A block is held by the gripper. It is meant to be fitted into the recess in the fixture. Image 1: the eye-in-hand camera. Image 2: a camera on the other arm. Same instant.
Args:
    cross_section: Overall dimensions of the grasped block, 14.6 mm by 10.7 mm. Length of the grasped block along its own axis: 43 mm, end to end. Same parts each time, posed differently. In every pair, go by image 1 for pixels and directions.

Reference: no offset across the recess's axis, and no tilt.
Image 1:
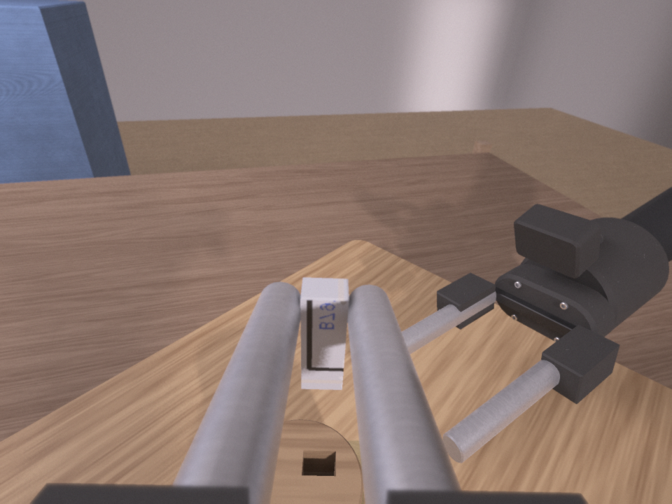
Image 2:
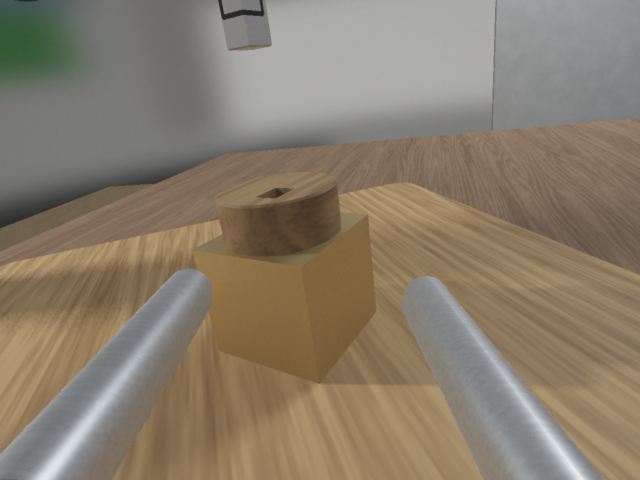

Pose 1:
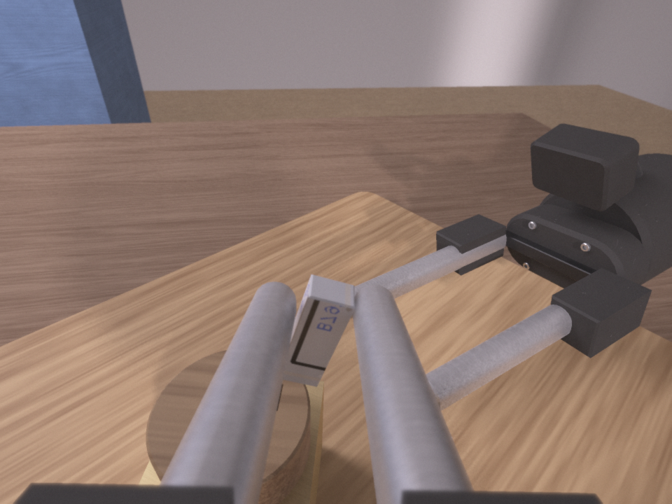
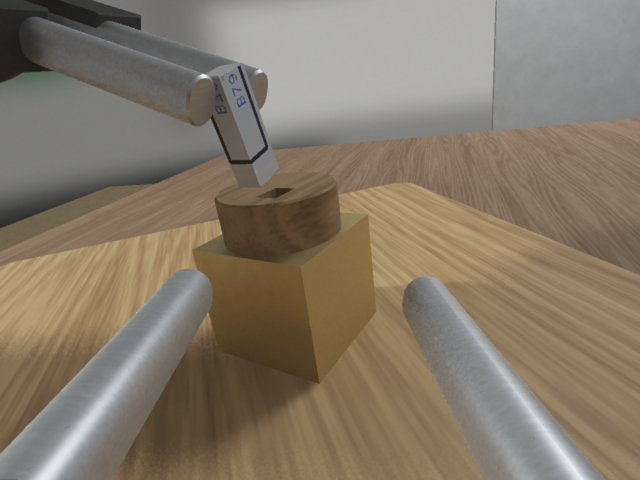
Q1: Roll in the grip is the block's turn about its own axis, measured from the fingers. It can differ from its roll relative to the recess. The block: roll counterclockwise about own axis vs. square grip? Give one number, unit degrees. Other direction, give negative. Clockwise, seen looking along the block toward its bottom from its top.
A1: -2

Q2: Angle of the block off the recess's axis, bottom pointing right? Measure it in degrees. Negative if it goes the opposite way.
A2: -15

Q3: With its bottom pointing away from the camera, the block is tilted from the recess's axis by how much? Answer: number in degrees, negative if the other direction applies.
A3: 3

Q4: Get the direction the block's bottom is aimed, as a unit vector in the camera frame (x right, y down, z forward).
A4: [-0.30, 0.76, 0.57]

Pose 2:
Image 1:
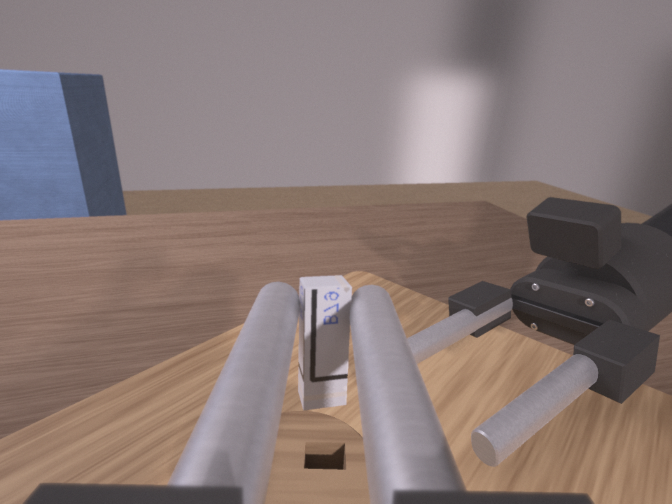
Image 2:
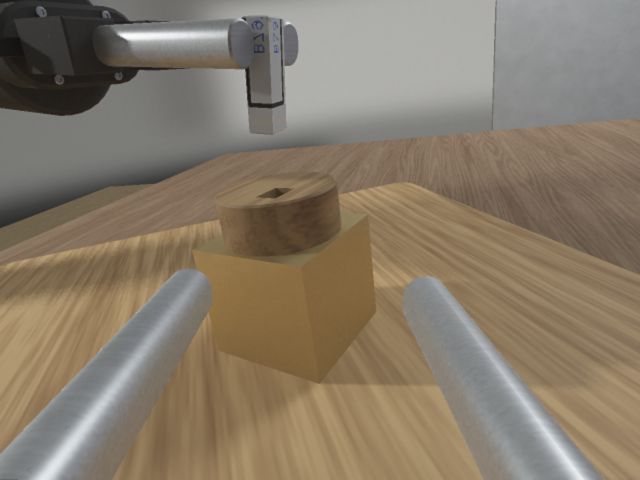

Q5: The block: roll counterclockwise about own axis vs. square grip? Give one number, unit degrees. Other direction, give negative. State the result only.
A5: 14

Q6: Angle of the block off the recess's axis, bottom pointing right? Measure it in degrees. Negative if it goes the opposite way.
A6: 1

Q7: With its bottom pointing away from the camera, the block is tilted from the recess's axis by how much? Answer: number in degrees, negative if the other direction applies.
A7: -9

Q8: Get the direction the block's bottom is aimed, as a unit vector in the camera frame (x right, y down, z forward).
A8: [-0.04, 0.97, 0.25]

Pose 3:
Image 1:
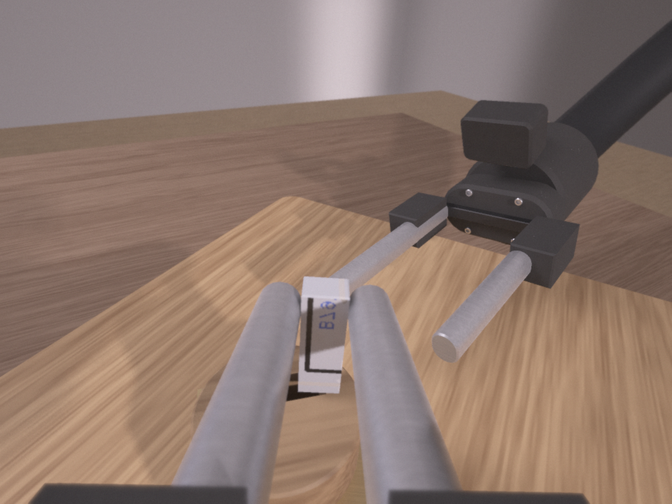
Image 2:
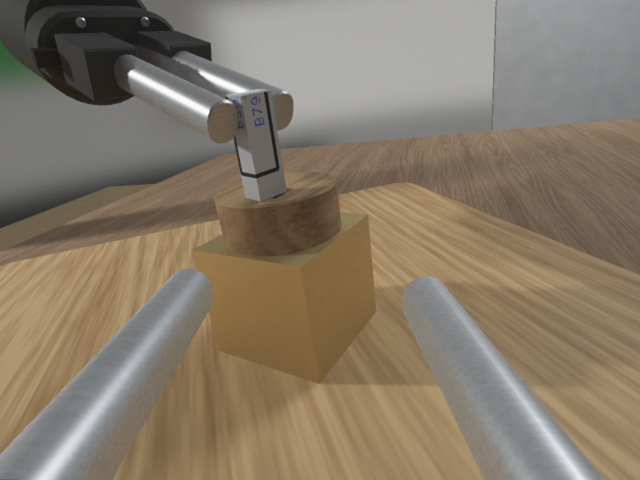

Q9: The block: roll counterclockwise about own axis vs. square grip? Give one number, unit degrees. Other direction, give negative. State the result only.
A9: 0

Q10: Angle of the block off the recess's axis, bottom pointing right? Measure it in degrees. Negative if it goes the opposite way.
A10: -2

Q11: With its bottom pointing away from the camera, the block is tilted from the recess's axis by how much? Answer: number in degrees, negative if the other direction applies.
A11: -3

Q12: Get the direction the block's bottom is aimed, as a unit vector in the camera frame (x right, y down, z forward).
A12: [-0.07, 0.86, 0.51]

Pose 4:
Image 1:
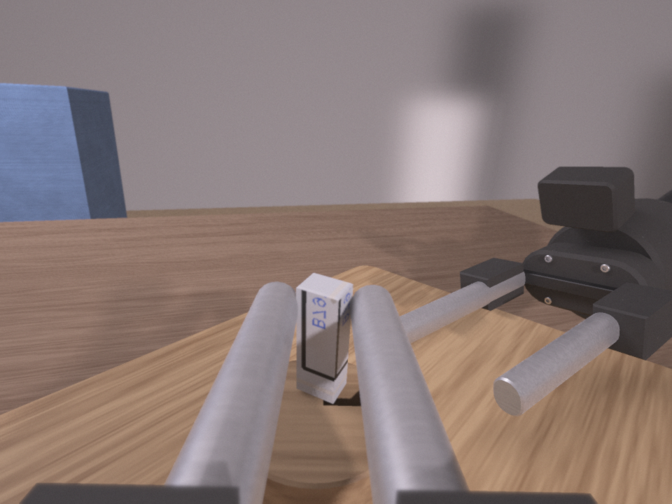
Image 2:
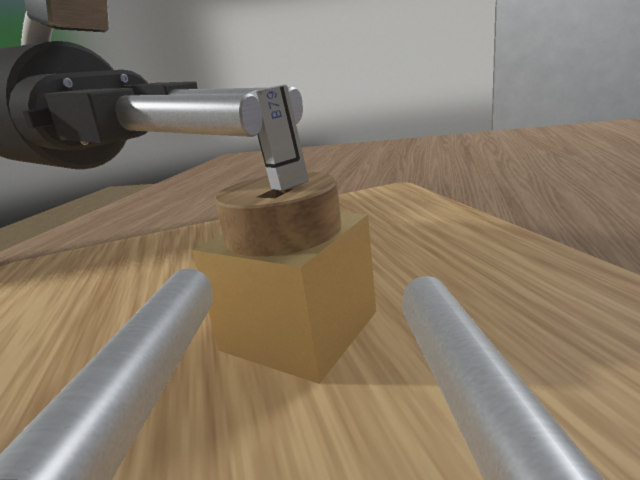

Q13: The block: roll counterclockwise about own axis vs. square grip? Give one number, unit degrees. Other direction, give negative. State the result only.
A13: -26

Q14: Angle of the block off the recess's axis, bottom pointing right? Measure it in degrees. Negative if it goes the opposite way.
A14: 0

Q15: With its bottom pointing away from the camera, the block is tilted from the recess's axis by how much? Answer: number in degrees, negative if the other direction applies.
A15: 6

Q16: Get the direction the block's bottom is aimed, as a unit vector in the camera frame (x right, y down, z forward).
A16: [-0.04, 0.90, 0.44]

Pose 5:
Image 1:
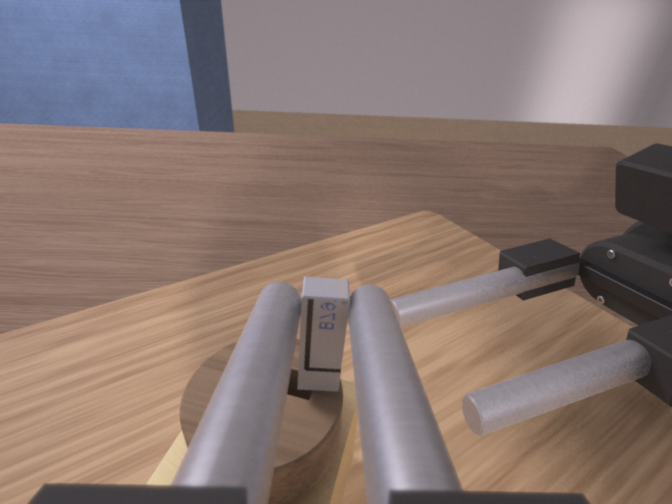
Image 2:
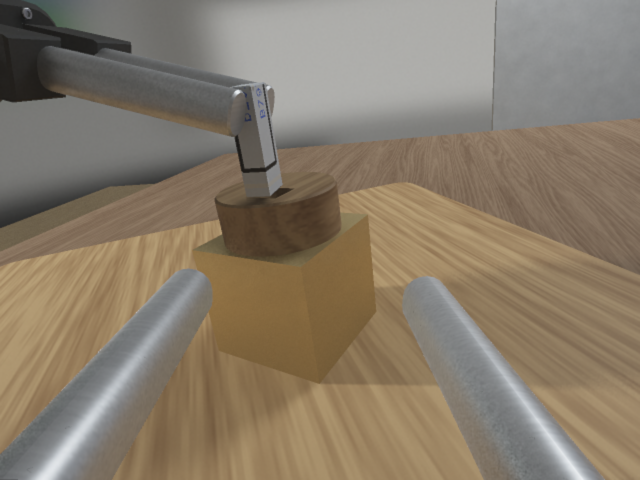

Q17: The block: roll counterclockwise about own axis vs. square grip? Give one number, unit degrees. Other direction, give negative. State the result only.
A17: 0

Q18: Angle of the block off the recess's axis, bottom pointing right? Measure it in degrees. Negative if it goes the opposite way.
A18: -2

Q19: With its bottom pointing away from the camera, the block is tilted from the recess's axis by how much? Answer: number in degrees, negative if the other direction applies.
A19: -1

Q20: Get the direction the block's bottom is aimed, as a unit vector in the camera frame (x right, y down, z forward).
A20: [-0.08, 0.84, 0.54]
